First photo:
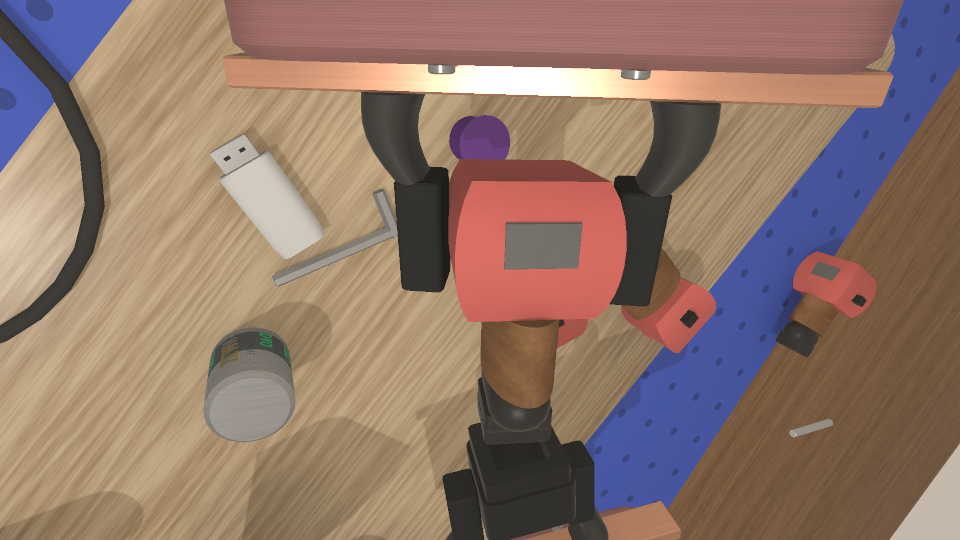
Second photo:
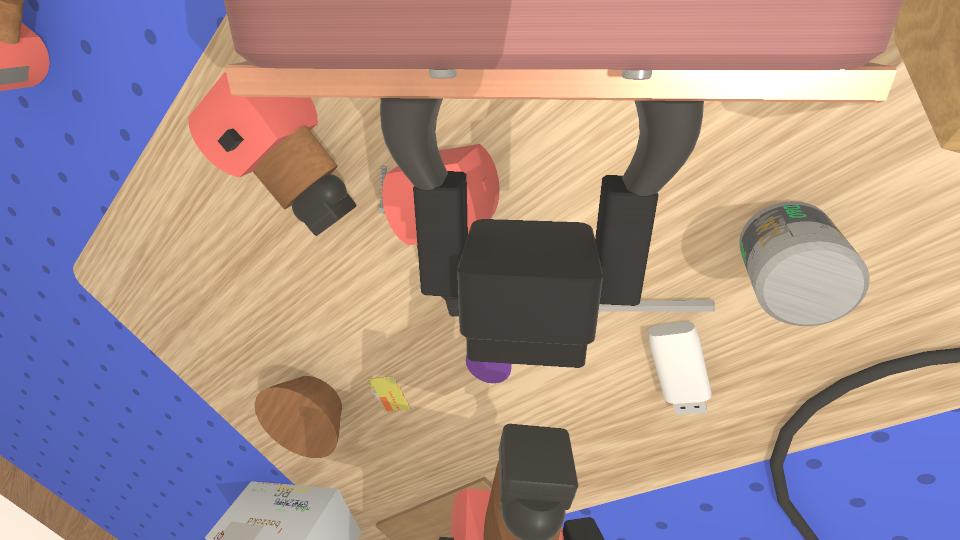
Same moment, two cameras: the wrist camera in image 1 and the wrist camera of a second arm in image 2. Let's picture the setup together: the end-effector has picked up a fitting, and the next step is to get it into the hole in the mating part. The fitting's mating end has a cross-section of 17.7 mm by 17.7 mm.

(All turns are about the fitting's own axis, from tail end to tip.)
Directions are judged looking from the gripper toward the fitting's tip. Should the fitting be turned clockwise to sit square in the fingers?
yes
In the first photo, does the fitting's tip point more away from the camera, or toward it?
away
